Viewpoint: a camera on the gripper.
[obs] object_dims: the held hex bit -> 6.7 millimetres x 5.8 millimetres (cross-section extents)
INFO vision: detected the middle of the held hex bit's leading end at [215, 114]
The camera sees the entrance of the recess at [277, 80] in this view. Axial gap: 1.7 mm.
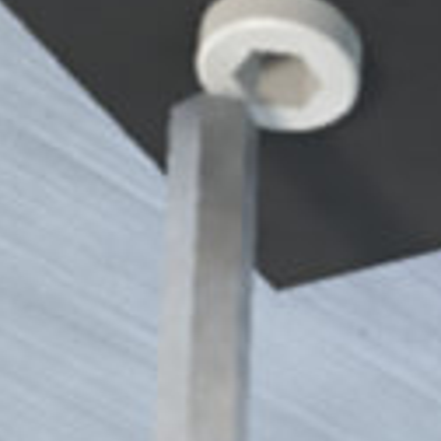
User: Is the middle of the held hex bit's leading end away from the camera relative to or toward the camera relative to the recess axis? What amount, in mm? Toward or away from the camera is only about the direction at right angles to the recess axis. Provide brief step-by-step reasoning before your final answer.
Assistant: Tip at [215, 114], recess at [277, 80]
Gap along the axis ≈ 1.7 mm
Pushed straight in, it lands at [217, 98]
Its miss has a component of 28.9 px away from the camera
Scale that way ≈ 8.75 px/mm
Offset = 28.9 / 8.75 = 3.3 mm
Answer: 3.3 mm away

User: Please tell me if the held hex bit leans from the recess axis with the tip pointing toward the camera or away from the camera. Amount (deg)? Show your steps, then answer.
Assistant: Tip at [215, 114]
20 mm back along its center line: [205, 340]
If it were straight, that would be at [188, 329]
The difference has a component of 9.3 px away from the camera
At about 7.73 px/mm, that's 9.3 / 7.73 = 1.2 mm
Its back end leans asin(1.2 / 20) = 3° that way, so its tip points toward the camera
Answer: 3° toward

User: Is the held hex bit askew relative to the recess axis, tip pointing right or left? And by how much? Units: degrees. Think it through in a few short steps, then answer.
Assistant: Tip at [215, 114]
20 mm back along its center line: [205, 340]
If it were straight, that would be at [188, 329]
The difference has a component of 18.6 px right
At about 14.16 px/mm, that's 18.6 / 14.16 = 1.3 mm
Its back end leans asin(1.3 / 20) = 4° that way, so its tip points left
Answer: 4° left

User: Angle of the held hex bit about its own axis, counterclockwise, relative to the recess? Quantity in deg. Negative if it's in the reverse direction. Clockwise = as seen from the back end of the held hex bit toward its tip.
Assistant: -16

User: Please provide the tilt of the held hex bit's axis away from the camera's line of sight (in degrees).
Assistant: 54
